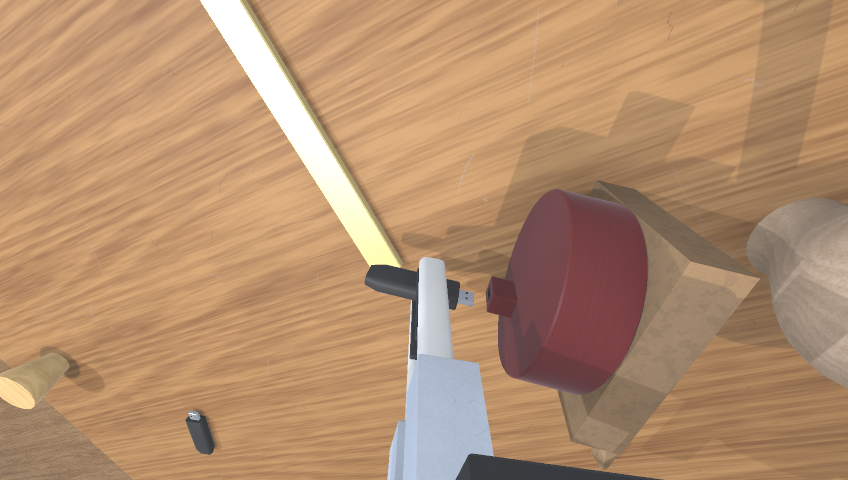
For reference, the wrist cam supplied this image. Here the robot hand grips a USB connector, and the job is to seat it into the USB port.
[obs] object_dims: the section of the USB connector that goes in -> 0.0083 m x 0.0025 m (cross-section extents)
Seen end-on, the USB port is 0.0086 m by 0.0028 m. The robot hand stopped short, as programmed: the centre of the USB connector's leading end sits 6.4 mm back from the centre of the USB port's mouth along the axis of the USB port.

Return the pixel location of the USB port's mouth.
(489, 293)
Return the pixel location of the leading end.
(473, 299)
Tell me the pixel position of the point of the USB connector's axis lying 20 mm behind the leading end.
(428, 288)
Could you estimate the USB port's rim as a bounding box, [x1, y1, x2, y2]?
[487, 286, 490, 300]
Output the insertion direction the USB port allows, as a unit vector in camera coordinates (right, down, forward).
[0.97, 0.24, -0.04]
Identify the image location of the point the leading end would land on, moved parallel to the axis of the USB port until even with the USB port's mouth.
(487, 303)
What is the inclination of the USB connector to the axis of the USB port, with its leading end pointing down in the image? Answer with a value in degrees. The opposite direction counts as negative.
-1
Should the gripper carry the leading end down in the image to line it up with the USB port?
No
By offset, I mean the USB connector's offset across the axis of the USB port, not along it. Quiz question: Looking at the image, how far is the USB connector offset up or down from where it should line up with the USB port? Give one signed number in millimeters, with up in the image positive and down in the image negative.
-4.3 mm
